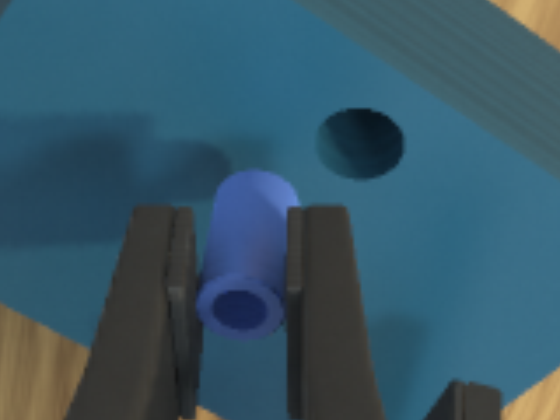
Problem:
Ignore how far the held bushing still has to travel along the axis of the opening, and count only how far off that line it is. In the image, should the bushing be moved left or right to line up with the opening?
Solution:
Right
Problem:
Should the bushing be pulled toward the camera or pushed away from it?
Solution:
pulled
